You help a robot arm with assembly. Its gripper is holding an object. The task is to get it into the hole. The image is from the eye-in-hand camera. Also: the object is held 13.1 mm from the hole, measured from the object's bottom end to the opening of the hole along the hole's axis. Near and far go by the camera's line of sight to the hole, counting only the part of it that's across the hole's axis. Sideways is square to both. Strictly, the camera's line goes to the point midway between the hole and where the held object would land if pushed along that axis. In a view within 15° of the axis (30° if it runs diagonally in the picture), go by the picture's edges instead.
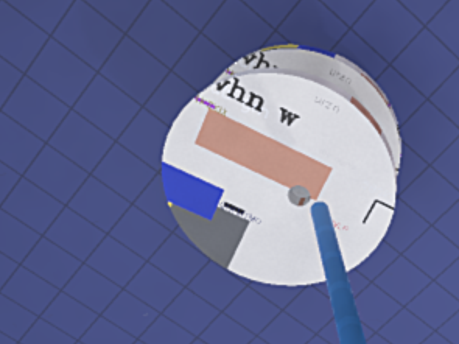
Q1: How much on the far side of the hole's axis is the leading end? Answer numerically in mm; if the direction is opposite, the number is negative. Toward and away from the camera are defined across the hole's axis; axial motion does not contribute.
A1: -5
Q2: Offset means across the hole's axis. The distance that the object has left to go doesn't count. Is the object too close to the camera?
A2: Yes.
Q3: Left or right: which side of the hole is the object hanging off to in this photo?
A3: right
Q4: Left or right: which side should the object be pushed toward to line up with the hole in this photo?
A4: left
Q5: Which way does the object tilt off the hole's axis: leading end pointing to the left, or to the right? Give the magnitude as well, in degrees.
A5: 15 degrees left
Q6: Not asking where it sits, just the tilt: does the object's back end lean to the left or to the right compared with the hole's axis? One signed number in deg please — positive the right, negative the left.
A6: +15
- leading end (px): [319, 209]
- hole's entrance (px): [298, 195]
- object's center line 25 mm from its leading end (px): [331, 256]
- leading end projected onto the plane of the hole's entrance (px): [326, 189]
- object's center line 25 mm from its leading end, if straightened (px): [303, 254]
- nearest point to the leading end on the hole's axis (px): [290, 215]
